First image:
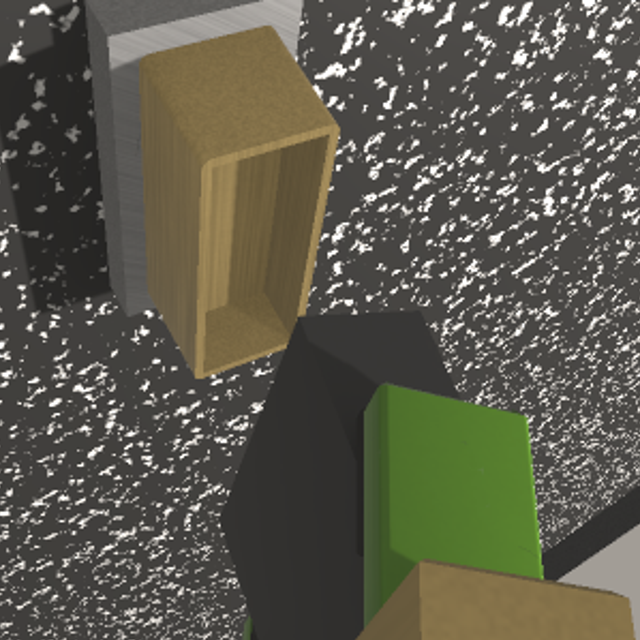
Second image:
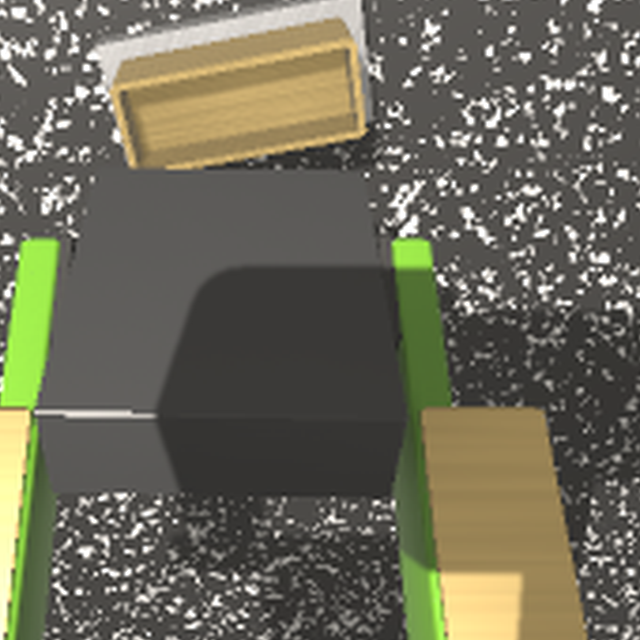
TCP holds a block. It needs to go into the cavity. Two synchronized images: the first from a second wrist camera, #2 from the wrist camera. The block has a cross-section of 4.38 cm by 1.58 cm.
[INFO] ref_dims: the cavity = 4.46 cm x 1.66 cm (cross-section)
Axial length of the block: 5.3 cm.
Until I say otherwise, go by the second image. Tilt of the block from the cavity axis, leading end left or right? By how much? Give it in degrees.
Right, 2°

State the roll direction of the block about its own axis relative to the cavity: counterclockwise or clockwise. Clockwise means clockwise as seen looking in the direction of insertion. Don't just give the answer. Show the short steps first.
Across its leading end, its midline runs from [101, 206] to [358, 209]
Matched to the cavity, that would run from [106, 226] to [358, 188]
So it's rolled about 11° clockwise
Final answer: Clockwise

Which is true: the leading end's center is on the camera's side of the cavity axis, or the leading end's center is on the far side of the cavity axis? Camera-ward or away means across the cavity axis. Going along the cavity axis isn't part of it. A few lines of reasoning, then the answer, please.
The second image: leading end at [229, 207], cavity at [239, 111]
The first image: leading end at [308, 425], cavity at [259, 267]
Let g be the gap along the axis, d the offset away from the second image's camera, and s the offset to the right in the second image
s ≈ -2.4 mm
In the second image it looks 15.9 mm out along the axis: 0.31 g + 0.95 d + 0.02 s = 15.9
In the first image it looks 20.2 mm out along the axis: 0.84 g - 0.3 d + 0.45 s = 20.2
Solving: g = 28.1 mm, d = 7.6 mm
Final answer: Far side

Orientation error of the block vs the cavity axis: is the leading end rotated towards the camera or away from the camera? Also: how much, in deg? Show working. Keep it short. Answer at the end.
If it were straight, the block would be seen about 24° from end-on
It's seen about 35° from end-on
Its back end leans 35 - 24 = 11° away from the camera, so its leading end points towards the camera
Final answer: Towards, 11°

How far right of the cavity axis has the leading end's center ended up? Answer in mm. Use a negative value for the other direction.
-2.4
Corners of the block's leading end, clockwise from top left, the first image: [297, 314], [419, 309], [315, 505], [218, 518]
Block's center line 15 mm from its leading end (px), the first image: [344, 520]
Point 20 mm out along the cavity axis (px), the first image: [323, 375]
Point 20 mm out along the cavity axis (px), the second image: [241, 147]
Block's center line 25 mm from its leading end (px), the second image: [225, 305]
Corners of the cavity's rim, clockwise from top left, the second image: [117, 92], [348, 46], [358, 130], [138, 171]
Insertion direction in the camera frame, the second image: [0.00, -0.51, 0.86]
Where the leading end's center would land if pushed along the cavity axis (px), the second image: [228, 149]
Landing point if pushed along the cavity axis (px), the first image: [215, 266]
